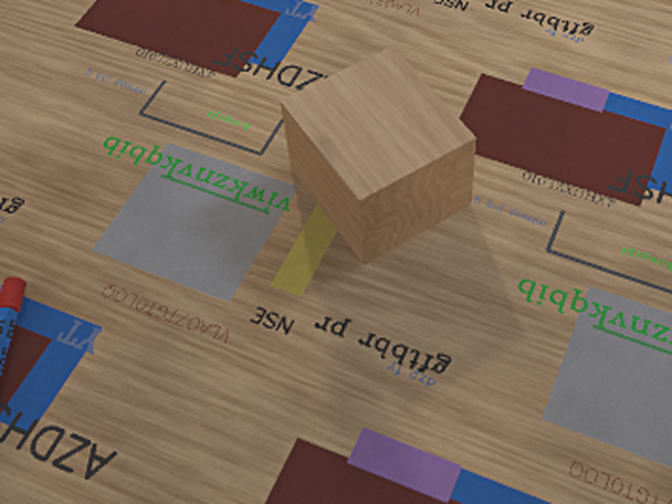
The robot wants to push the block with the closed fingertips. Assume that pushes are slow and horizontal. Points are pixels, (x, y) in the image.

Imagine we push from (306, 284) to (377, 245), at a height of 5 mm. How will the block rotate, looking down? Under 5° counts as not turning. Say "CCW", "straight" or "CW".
CCW
